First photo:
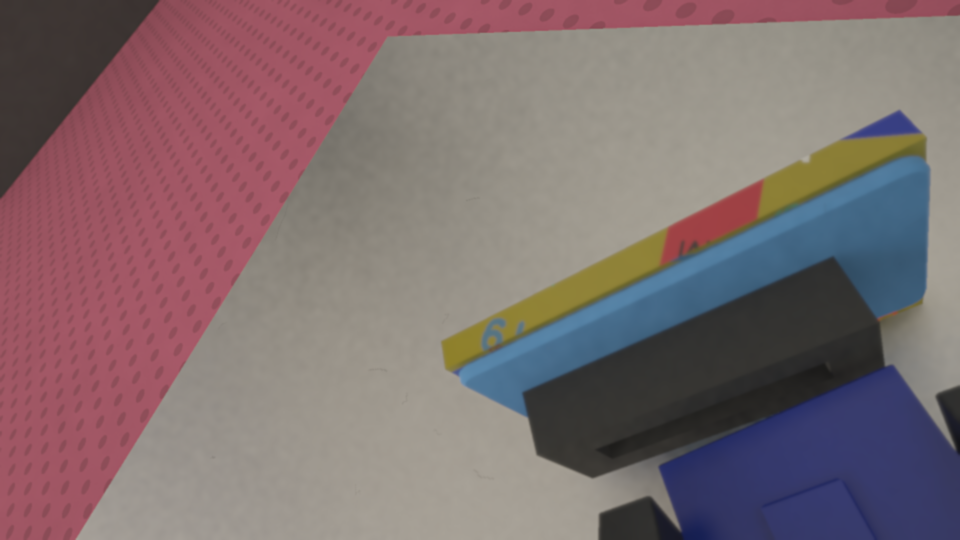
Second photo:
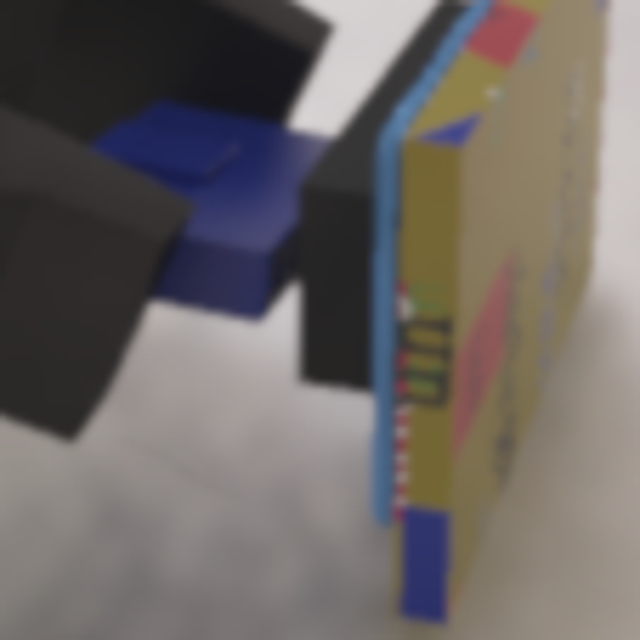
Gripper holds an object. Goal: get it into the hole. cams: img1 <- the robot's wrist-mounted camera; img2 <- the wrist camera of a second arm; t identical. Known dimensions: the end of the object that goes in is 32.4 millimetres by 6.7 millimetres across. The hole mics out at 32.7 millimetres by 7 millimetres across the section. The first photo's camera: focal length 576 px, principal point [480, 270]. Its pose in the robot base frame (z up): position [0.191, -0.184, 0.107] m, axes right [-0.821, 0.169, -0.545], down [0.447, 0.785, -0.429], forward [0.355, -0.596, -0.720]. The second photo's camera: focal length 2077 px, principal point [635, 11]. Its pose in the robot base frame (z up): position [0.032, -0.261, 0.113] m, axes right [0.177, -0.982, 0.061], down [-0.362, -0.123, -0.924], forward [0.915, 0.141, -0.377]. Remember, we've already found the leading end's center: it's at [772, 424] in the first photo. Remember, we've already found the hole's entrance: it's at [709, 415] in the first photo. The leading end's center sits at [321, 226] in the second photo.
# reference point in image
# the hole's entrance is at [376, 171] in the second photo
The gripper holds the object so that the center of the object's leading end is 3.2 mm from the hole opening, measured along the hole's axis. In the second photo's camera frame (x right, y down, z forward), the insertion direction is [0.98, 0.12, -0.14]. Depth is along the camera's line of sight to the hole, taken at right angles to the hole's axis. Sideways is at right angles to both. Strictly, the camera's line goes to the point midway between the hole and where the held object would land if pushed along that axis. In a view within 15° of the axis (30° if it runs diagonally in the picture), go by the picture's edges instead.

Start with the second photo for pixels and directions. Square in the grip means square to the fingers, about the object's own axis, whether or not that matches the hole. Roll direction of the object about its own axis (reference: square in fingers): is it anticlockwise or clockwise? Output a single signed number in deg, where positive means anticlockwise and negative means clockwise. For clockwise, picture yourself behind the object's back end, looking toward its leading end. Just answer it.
8
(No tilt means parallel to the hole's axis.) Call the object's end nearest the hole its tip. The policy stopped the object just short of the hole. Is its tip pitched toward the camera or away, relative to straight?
Its tip is pitched away from the camera.
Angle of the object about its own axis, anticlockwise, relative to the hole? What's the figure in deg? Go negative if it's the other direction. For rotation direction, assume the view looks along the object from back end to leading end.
8
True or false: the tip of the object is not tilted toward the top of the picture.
True
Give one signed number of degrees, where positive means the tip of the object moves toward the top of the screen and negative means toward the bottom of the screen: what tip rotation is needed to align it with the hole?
3
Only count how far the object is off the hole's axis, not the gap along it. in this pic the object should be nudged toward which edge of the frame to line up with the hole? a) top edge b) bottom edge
a
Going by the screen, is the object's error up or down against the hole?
The error is down on the screen.
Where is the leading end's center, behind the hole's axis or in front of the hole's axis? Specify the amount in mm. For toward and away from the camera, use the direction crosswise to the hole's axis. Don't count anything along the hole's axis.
5 mm in front
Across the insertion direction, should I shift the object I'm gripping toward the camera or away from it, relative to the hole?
I should shift it away from the camera.
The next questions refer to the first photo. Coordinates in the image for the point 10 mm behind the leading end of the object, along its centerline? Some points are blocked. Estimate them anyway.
[811, 498]
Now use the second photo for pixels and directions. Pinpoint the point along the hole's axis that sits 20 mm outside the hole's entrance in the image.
[175, 144]
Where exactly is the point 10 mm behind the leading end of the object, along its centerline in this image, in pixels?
[217, 206]
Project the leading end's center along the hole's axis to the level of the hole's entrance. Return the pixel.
[354, 231]
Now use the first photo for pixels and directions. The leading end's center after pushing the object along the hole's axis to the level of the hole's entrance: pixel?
[761, 403]
